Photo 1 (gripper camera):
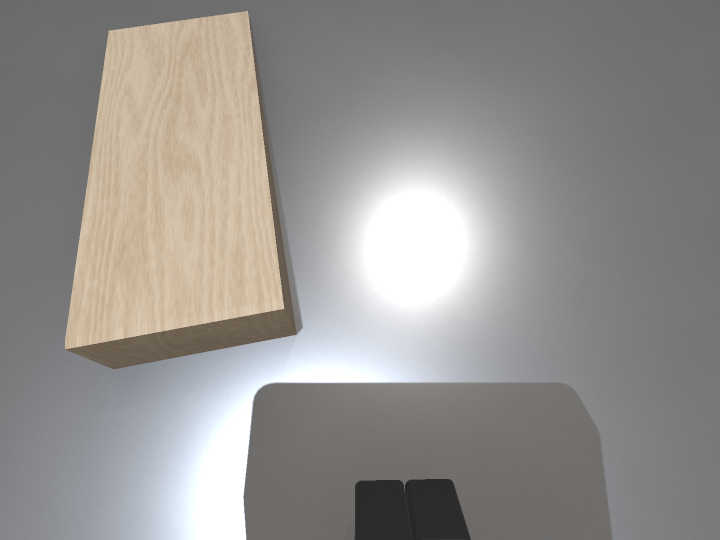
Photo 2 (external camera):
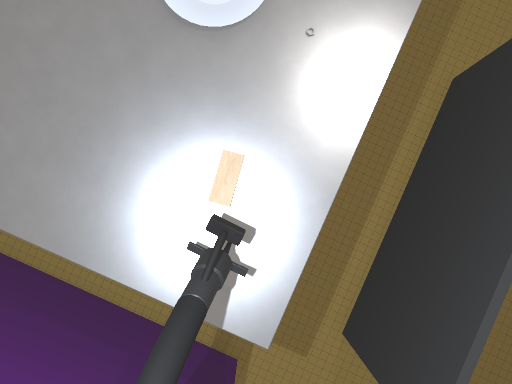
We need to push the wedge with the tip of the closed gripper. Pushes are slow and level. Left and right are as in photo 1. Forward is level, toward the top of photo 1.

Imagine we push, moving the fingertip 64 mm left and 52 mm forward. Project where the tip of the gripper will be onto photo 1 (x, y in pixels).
(122, 255)

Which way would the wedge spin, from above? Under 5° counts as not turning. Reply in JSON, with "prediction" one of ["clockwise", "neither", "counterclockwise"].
{"prediction": "clockwise"}

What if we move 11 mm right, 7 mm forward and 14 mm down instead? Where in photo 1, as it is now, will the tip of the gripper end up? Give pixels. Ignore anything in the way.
(446, 459)

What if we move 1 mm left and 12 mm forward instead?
(398, 435)
